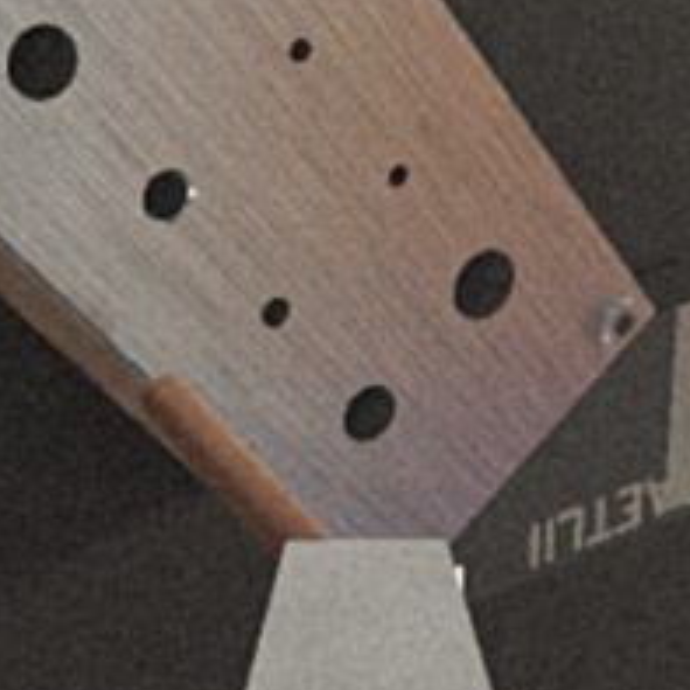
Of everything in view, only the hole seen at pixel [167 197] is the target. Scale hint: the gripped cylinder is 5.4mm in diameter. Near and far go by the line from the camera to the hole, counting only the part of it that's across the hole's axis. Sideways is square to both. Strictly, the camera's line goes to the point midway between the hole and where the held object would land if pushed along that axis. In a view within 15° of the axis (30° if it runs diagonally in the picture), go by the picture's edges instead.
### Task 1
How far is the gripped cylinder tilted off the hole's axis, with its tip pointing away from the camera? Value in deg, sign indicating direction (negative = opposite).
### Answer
2
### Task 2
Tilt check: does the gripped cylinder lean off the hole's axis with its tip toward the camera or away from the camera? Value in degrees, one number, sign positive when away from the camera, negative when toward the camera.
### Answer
2
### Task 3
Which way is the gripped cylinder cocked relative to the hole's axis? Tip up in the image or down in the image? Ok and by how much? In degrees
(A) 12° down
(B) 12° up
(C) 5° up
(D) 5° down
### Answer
C
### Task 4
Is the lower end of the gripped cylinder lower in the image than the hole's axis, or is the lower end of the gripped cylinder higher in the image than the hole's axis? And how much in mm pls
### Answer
Lower, 17.7 mm
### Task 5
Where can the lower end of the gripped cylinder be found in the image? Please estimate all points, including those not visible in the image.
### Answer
[164, 396]
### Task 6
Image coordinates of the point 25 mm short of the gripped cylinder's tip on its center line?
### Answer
[266, 508]
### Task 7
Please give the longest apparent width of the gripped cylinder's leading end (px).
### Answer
49 px
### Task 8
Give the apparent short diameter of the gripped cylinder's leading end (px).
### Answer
40 px
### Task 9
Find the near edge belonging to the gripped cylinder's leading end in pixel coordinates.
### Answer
[147, 385]
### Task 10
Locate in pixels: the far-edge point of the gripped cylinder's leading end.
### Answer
[180, 408]
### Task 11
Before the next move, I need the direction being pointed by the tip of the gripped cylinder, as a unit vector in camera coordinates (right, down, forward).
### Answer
[-0.48, -0.50, 0.72]
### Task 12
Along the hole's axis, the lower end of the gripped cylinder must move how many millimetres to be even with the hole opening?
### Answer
9.6 mm
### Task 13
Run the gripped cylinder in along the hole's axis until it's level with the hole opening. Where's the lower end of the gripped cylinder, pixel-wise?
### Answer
[123, 363]
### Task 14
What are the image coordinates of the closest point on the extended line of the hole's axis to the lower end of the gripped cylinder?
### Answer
[211, 225]
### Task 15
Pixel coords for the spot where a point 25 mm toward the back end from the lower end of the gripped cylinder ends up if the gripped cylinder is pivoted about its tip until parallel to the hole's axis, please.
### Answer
[284, 494]
